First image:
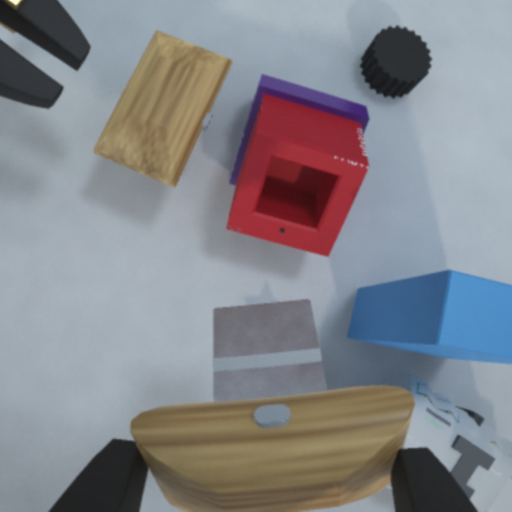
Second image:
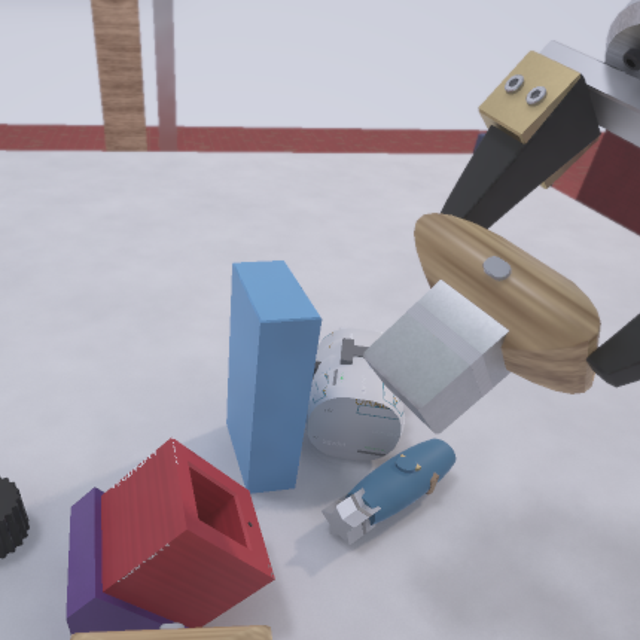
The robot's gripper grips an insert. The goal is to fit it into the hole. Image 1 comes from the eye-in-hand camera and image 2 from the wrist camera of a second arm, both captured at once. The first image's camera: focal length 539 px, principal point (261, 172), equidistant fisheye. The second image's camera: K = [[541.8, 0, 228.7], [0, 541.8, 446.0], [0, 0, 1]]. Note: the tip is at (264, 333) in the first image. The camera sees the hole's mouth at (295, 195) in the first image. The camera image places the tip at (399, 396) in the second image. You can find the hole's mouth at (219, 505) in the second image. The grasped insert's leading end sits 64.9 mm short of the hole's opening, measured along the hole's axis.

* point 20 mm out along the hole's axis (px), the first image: (294, 229)
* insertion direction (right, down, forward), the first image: [0.08, -0.50, 0.86]
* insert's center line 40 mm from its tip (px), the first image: (278, 475)
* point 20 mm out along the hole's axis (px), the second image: (267, 470)
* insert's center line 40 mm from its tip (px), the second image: (518, 289)
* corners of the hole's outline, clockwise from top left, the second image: (189, 464), (236, 495), (250, 548), (200, 518)
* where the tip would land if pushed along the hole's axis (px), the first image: (278, 196)
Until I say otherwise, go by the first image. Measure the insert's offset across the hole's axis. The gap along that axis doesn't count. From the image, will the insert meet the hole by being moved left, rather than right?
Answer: No
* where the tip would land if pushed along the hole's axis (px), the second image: (227, 521)
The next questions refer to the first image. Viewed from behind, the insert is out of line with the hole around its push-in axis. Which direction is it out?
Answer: Counterclockwise
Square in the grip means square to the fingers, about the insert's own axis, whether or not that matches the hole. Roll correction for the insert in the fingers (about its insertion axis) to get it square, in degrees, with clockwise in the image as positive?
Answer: 4°
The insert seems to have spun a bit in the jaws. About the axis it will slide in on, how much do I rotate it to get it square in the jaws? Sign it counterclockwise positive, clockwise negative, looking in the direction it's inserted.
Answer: -4°
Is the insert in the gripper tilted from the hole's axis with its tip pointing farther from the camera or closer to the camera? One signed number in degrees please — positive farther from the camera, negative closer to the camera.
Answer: -2
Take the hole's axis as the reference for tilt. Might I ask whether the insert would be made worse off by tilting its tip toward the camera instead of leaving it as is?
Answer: Yes
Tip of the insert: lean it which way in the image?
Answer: Right
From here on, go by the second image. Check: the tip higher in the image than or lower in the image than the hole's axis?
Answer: lower
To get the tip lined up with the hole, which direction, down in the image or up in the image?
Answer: up
